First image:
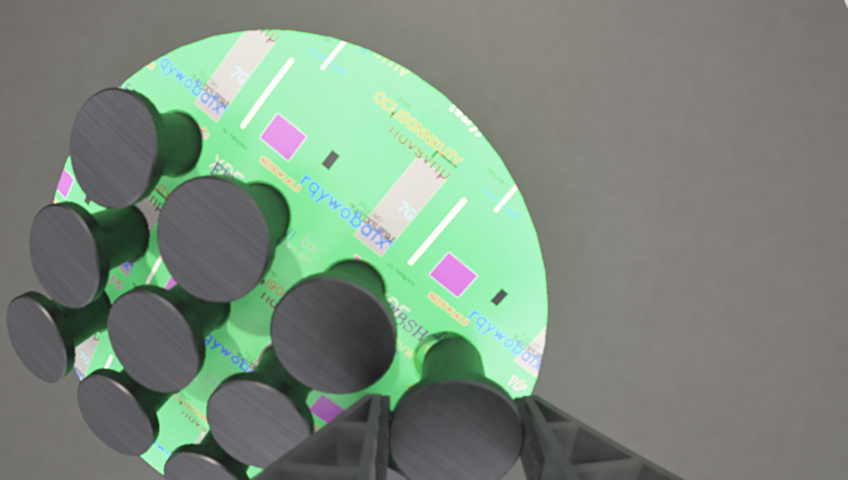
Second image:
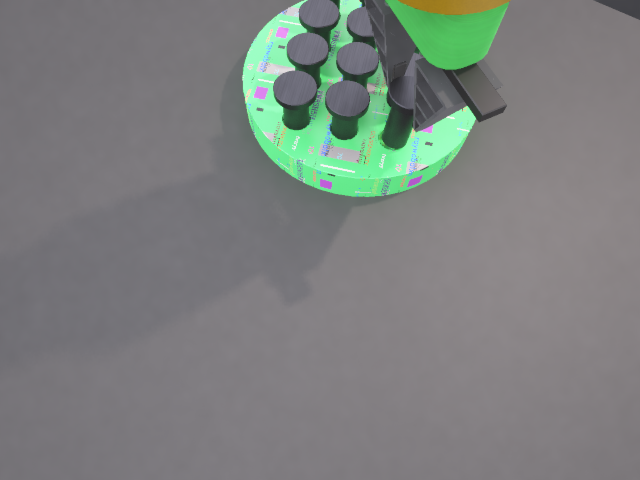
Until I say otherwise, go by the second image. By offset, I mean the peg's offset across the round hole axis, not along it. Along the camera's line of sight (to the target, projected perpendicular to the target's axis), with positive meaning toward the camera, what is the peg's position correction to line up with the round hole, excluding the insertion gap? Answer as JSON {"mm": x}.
{"mm": -1.7}
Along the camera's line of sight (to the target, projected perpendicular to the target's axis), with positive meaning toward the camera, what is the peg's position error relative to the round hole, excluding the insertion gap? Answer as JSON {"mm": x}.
{"mm": 1.7}
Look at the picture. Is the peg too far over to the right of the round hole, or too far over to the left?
right
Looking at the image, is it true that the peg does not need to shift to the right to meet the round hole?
Yes
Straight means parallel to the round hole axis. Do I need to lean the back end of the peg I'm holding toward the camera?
Yes.
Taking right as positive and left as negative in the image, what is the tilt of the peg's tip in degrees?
-3.1°
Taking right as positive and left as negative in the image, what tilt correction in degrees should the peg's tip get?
3.1°
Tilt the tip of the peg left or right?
Right
